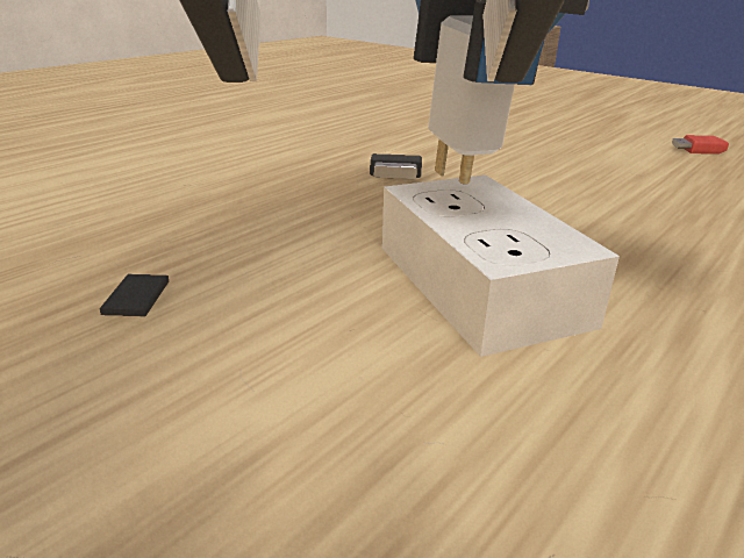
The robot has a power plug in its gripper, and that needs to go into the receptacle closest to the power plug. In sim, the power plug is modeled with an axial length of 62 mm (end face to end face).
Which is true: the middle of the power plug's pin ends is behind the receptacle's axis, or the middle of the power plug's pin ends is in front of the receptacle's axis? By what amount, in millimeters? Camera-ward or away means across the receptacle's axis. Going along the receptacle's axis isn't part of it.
behind, 2.4 mm

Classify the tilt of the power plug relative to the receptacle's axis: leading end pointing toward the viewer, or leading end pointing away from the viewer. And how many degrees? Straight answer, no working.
away, 2.5°

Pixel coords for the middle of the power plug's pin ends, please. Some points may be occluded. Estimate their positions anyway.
(457, 177)

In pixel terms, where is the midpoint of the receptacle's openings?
(448, 202)

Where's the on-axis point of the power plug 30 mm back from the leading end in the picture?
(468, 107)

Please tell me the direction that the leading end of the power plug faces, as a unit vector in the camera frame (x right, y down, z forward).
[-0.08, 0.85, 0.53]

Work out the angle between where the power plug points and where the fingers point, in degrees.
5.1°

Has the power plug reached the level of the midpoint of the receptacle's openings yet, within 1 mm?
no

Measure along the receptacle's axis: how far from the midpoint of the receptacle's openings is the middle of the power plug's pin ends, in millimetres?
10.9 mm

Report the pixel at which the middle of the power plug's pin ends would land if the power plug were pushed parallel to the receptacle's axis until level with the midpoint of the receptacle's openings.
(455, 201)

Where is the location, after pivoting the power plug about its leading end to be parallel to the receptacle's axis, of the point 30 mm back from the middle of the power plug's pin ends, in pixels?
(464, 106)
